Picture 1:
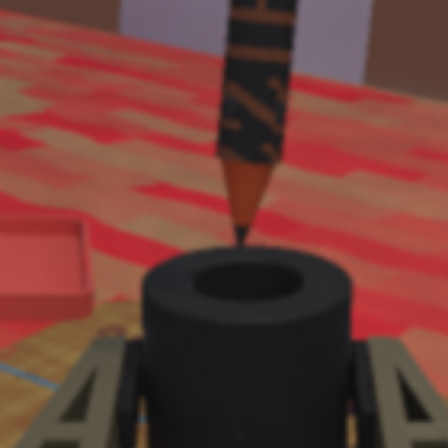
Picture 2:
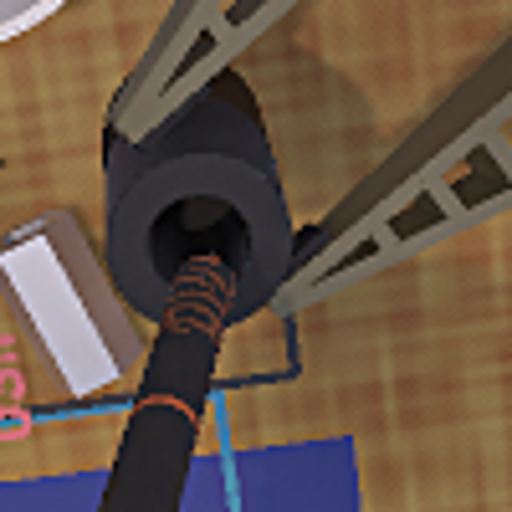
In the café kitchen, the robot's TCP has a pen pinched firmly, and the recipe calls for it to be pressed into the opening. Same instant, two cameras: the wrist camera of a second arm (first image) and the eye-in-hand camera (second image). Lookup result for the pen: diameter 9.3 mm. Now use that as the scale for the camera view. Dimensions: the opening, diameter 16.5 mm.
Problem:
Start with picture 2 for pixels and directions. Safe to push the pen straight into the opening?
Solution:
Not yet. Tilt the pen's tail end 9.4° right, pivoting on its leading end. Then slide it straight in.
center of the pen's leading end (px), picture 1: (240, 245)
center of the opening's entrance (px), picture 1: (246, 279)
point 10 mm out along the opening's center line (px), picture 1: (246, 212)
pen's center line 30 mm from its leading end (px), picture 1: (261, 28)
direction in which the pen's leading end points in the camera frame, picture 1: [-0.10, 0.98, 0.18]
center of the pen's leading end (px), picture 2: (213, 256)
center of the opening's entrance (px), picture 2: (199, 245)
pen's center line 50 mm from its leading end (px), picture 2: (173, 390)
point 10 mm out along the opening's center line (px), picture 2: (202, 268)
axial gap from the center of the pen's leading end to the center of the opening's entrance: 0.57 cm
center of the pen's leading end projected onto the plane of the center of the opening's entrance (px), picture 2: (211, 243)
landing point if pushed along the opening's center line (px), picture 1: (240, 283)
